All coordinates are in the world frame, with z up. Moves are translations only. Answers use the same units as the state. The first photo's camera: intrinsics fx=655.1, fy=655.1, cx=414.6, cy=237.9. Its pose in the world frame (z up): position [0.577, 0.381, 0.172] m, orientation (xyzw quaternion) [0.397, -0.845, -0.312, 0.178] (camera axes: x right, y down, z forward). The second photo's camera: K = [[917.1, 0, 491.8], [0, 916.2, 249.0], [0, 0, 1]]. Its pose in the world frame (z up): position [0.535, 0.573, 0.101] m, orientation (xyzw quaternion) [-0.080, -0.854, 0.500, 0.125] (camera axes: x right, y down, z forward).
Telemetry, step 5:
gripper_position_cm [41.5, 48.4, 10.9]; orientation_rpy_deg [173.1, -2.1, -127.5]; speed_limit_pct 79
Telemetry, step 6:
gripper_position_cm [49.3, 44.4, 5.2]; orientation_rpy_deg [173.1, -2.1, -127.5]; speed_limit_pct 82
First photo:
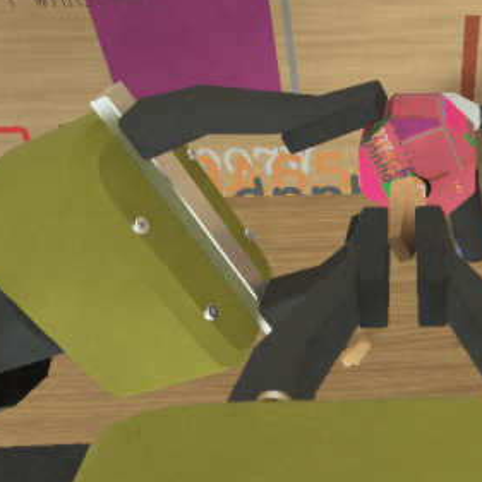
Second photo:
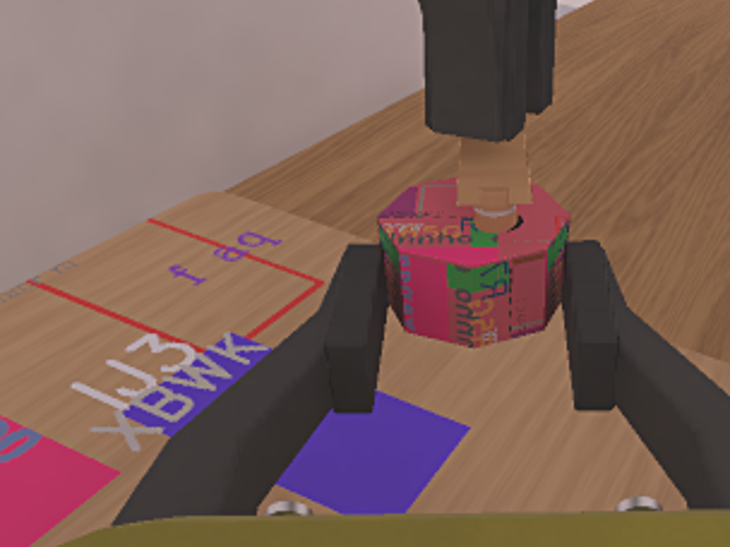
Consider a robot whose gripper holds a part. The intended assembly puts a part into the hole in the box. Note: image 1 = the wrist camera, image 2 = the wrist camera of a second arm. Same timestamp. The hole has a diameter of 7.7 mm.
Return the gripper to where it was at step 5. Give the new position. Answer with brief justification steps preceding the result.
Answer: Now at [49.3, 44.4, 5.2]
Move by [-7.8, 4.0, 5.7]
x: 49.3 - 7.8 = 41.5
y: 44.4 + 4.0 = 48.4
z: 5.2 + 5.7 = 10.9
=> [41.5, 48.4, 10.9]
